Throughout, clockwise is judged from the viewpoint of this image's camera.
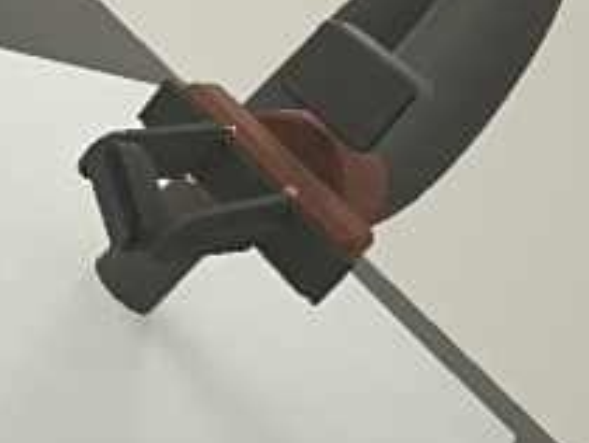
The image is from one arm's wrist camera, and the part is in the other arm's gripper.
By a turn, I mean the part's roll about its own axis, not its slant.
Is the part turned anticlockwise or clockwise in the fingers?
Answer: Clockwise
